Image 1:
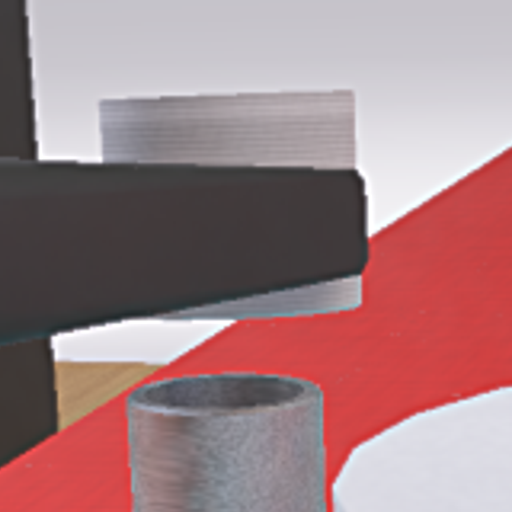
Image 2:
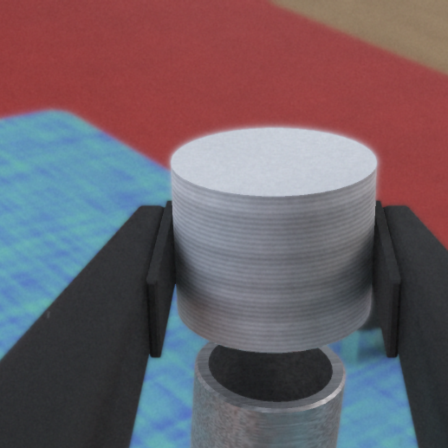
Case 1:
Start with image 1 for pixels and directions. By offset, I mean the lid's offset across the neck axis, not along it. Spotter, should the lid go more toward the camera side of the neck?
Yes
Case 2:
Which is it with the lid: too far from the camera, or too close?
Too far from the camera, 1.4 mm.
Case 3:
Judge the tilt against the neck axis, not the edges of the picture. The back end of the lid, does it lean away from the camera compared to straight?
Yes
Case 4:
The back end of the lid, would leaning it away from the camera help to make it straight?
No
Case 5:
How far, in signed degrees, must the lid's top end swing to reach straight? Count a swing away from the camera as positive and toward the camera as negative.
-5°
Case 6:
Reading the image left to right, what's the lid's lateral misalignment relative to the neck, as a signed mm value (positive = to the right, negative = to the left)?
+1.6 mm
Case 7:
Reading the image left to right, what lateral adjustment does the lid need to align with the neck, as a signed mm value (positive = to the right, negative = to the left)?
-1.6 mm
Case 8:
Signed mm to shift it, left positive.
1.6 mm
